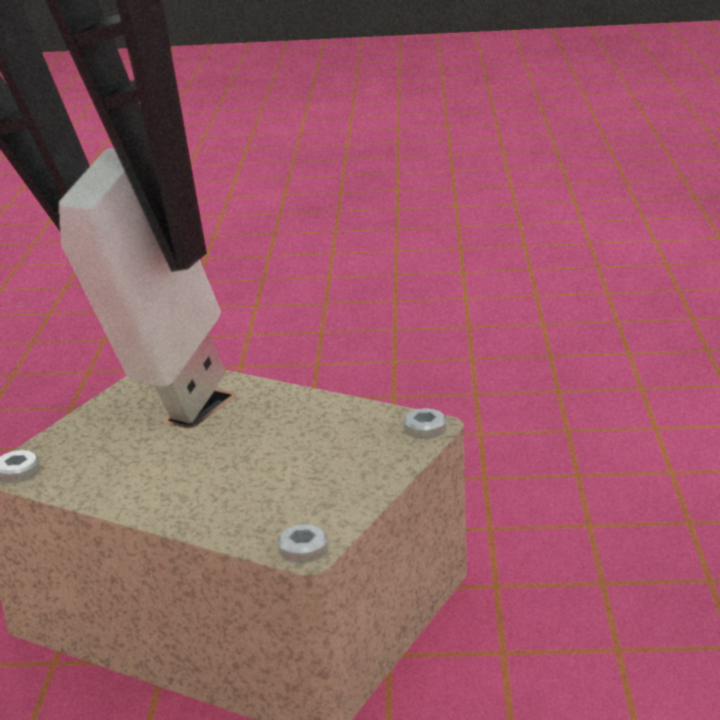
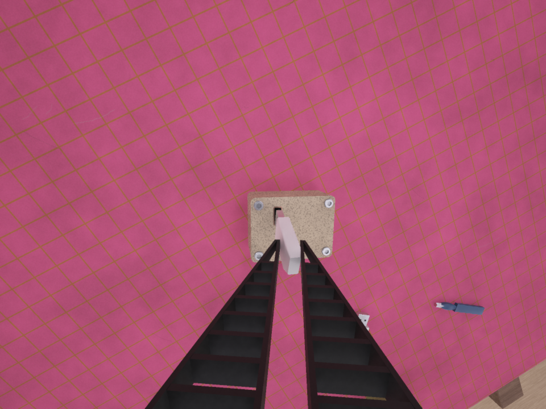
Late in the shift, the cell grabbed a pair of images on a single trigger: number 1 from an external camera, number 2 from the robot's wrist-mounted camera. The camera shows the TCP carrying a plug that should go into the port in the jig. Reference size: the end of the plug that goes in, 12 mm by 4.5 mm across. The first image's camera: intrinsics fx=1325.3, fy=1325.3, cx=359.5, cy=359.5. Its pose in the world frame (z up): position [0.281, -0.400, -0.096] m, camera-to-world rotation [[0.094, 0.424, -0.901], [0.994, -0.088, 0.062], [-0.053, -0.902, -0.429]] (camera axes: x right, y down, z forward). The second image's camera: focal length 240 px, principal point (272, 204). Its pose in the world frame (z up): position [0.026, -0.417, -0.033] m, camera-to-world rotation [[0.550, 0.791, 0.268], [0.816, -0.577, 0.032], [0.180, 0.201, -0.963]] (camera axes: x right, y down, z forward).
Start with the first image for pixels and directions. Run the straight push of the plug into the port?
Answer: Not yet. Swing the plug's tail end 13 degrees right and 17 degrees away from the camera, pivoting on its tip. Then slide it straight in.

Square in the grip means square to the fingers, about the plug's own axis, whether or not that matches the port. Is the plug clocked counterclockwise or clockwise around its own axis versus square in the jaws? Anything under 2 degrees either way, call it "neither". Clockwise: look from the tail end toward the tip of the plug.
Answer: Clockwise
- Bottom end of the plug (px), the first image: (198, 395)
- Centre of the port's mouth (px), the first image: (200, 407)
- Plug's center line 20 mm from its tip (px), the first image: (159, 310)
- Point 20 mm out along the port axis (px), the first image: (187, 297)
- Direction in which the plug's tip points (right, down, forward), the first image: [0.22, 0.69, 0.69]
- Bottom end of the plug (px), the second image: (278, 216)
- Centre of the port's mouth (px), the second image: (277, 215)
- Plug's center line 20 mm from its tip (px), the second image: (284, 235)
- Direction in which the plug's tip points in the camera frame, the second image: [-0.17, -0.55, 0.82]
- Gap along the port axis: 2 mm
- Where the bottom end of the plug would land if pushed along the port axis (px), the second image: (277, 216)
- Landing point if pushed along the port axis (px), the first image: (200, 407)

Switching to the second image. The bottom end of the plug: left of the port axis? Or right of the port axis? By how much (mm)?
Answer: 0 mm
